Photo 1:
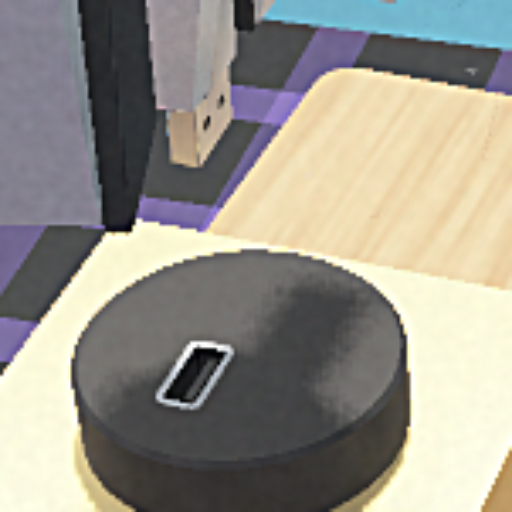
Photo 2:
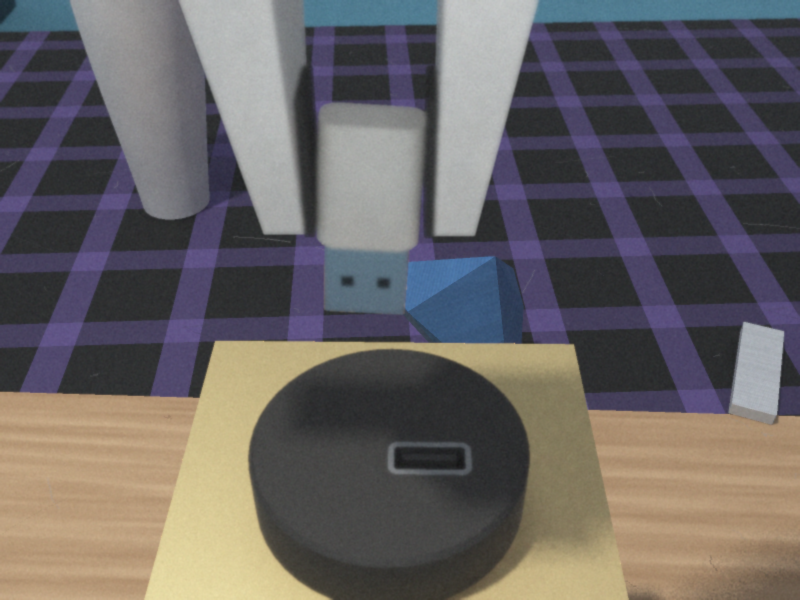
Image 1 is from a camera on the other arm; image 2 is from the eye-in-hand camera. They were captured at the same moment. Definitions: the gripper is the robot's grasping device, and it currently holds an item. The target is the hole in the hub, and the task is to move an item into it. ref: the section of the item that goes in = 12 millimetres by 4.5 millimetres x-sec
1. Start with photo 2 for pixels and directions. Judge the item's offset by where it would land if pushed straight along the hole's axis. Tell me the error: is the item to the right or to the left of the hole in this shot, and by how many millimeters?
To the left, 10.6 millimeters

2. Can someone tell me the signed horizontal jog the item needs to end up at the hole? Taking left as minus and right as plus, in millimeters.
+10.6 mm

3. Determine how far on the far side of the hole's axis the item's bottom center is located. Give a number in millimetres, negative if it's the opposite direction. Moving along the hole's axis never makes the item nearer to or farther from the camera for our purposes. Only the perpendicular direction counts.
0.6

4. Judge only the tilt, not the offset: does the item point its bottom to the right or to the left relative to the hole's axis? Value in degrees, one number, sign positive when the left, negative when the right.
3

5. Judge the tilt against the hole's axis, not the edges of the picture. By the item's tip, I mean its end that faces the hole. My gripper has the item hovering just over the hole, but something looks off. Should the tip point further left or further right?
Further right.

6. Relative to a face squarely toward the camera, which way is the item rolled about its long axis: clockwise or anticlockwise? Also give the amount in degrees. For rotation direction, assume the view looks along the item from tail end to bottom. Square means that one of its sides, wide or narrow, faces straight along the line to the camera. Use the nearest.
clockwise, 1°

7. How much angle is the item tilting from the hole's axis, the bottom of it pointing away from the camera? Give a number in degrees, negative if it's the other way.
-4

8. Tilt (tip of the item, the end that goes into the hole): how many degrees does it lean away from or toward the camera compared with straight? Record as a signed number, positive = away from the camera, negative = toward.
-4°
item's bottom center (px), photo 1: [201, 140]
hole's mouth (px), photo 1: [195, 374]
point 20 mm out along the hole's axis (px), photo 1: [180, 268]
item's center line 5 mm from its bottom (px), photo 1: [199, 112]
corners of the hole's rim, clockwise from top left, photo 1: [196, 345], [228, 351], [193, 405], [161, 398]
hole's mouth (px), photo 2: [429, 458]
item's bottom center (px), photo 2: [365, 304]
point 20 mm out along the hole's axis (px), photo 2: [432, 378]
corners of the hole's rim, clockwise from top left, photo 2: [394, 446], [464, 447], [466, 470], [393, 469]
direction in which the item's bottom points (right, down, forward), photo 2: [-0.06, 0.81, 0.58]
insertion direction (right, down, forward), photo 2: [0.00, 0.77, 0.64]
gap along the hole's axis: 35.0 mm
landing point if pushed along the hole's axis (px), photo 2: [370, 455]
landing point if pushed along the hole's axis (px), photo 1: [225, 331]
